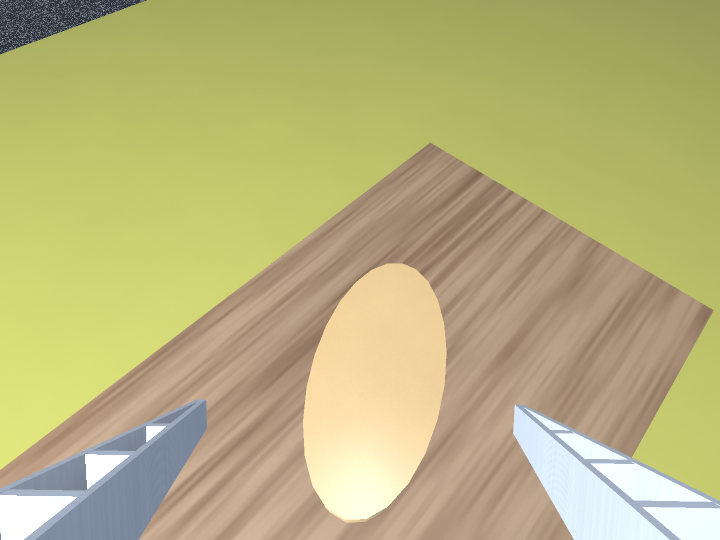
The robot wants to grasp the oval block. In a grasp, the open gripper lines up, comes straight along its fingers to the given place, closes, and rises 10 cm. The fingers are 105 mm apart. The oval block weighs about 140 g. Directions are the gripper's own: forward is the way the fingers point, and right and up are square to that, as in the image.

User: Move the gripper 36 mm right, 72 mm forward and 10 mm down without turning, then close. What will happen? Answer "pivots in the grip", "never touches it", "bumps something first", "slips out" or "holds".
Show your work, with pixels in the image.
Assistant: Open fingertips: (329, 370) and (533, 374)
Their height above the table: 10 mm
Way in: a finger hits the oval block at (320, 398).
Answer: bumps something first
